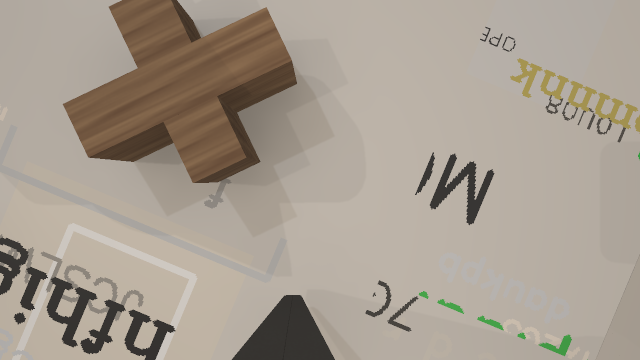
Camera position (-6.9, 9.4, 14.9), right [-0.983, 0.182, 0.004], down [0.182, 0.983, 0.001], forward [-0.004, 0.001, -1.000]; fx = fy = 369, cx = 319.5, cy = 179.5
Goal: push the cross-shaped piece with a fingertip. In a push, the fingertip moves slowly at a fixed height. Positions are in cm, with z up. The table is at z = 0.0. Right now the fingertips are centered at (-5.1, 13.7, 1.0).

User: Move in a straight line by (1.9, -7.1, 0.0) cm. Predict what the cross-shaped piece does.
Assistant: It slides along with almost no turn.
